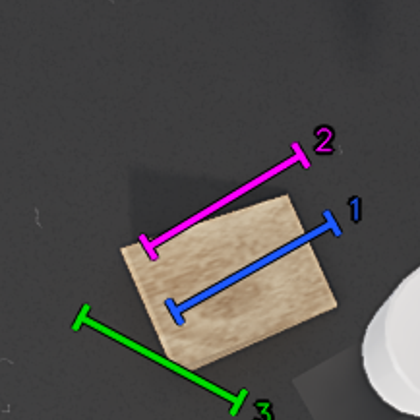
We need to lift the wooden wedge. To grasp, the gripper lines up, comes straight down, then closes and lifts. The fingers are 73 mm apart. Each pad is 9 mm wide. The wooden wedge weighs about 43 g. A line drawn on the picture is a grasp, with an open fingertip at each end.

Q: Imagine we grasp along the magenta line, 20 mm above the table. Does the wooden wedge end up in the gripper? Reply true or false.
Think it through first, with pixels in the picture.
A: Open fingertips: (148, 247) and (300, 155)
Way in: a finger hits the wooden wedge at (126, 246).
Answer: false
